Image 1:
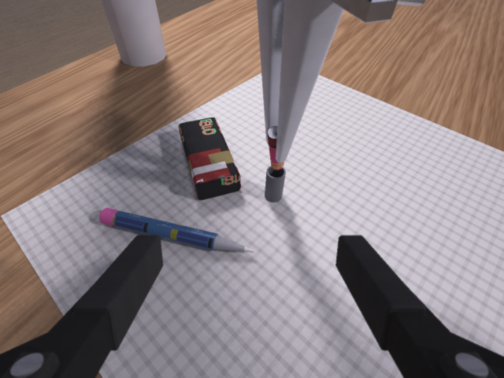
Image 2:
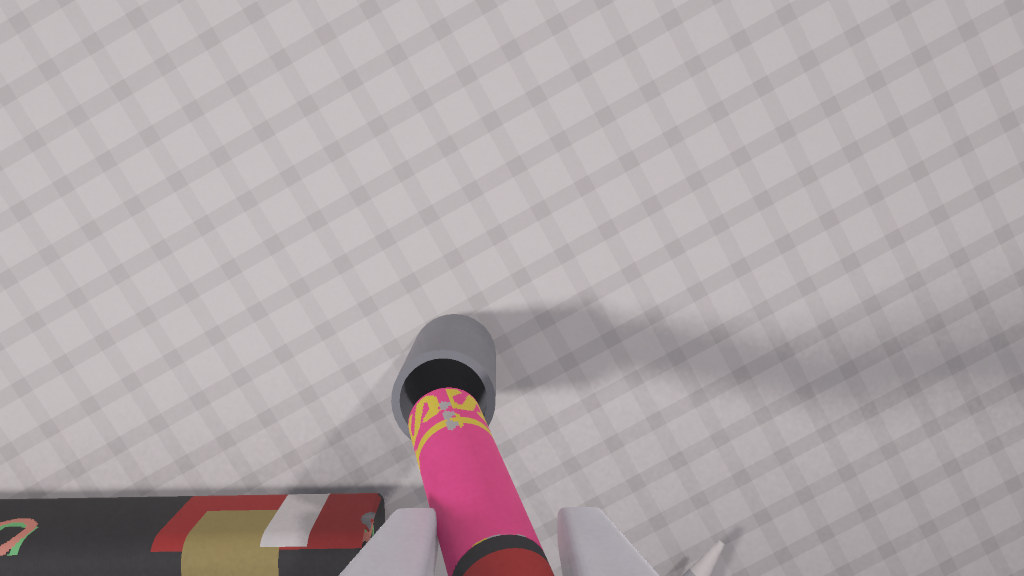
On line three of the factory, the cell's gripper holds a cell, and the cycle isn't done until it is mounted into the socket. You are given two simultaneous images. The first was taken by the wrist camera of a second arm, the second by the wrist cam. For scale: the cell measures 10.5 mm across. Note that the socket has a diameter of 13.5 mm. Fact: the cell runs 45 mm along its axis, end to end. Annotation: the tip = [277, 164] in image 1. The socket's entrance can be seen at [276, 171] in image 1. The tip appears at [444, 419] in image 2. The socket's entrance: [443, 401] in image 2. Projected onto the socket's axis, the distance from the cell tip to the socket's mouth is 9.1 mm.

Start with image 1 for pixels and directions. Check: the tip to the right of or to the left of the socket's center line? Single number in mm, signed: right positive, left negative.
0.3
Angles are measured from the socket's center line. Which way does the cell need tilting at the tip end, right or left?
Left
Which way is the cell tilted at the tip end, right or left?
Right
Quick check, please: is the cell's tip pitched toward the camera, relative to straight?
No
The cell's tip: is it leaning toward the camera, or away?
away
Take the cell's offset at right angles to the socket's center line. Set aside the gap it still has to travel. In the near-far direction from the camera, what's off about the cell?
It's too near the camera.
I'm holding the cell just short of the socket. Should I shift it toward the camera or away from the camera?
I should shift it away from the camera.
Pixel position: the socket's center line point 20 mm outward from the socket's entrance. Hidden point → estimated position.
[278, 153]
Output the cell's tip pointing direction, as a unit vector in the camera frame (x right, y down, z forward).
[0.13, 0.37, 0.92]
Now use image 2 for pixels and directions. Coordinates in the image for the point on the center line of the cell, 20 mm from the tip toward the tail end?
[473, 502]
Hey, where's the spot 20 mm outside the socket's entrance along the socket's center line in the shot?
[433, 444]
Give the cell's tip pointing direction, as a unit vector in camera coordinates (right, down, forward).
[-0.25, -0.35, 0.90]
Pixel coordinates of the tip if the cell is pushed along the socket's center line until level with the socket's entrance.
[448, 401]
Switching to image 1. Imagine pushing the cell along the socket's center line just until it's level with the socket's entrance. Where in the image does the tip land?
[276, 172]
